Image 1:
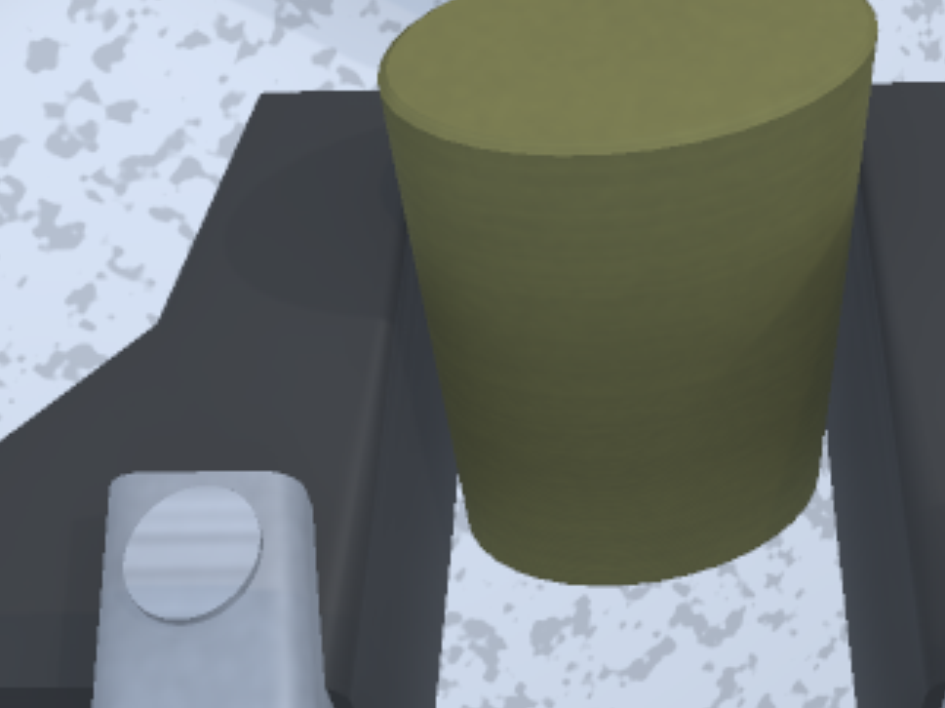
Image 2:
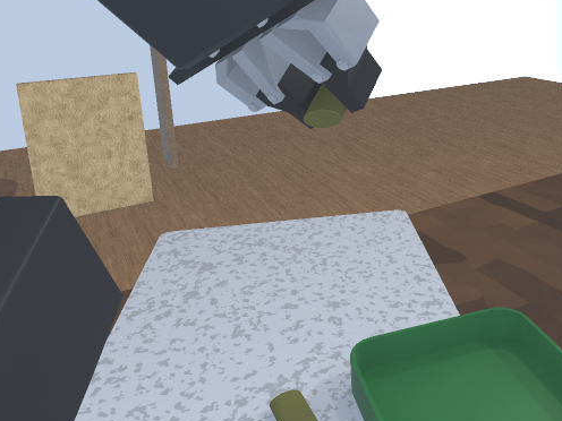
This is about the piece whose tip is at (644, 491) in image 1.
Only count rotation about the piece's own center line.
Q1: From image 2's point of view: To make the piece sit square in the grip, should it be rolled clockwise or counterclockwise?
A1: Counterclockwise
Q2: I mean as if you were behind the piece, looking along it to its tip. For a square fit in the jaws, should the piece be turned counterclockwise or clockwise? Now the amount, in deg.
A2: Clockwise, 9°
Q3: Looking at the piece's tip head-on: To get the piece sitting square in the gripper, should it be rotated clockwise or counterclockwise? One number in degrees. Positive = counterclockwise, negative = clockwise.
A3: +9
